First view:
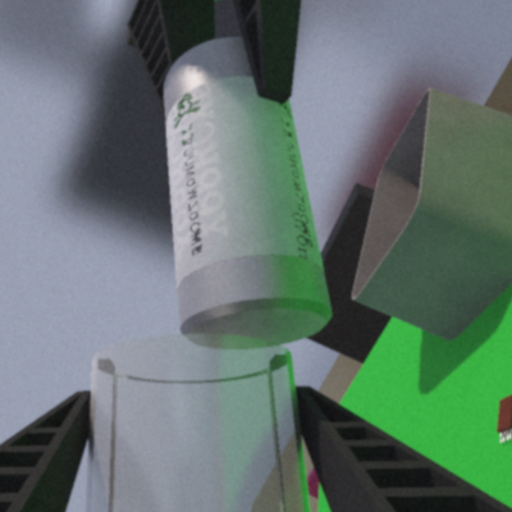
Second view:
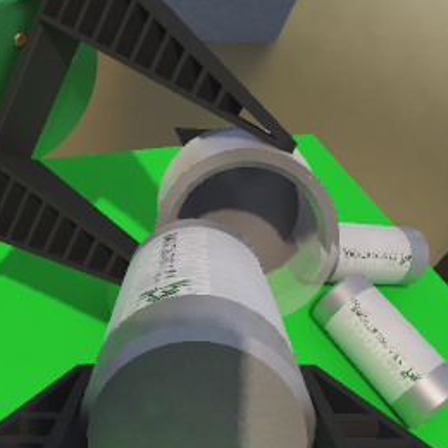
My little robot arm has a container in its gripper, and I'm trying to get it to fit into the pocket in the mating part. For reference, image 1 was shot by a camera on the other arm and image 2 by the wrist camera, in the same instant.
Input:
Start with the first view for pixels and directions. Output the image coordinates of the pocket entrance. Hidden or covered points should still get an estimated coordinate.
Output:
(191, 363)
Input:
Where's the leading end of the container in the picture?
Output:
(255, 331)
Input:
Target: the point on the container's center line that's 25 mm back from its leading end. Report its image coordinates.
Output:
(244, 249)
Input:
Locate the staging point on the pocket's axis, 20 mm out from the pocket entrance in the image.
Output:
(189, 297)
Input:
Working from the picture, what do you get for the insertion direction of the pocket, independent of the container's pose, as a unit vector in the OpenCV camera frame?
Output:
[0.01, 0.91, -0.41]
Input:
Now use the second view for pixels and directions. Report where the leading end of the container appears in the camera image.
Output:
(194, 283)
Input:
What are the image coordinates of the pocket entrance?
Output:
(245, 239)
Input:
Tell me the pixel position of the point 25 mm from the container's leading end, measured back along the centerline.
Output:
(195, 312)
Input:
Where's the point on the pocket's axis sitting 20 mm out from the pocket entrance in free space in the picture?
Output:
(251, 260)
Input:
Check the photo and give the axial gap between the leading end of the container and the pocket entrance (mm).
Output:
6.1
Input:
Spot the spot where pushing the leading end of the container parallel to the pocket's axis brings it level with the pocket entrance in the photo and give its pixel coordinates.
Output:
(194, 276)
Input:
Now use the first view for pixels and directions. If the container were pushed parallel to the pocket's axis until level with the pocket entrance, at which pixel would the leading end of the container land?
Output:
(257, 353)
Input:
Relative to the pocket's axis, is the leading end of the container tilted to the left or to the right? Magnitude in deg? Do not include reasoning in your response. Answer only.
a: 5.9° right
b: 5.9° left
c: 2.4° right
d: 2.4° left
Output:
c
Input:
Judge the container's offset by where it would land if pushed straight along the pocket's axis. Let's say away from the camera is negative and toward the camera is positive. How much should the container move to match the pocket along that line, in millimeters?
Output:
-7.2 mm
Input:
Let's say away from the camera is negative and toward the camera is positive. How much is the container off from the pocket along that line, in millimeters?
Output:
+7.2 mm
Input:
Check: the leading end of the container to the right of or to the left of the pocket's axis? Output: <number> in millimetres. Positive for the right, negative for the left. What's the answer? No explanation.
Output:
18.0
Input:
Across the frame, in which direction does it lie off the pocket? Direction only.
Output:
right
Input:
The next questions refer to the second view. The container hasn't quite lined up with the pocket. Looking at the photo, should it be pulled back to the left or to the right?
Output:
It should be pulled back to the right.
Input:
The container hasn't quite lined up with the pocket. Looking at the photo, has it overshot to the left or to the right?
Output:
It has overshot to the left.
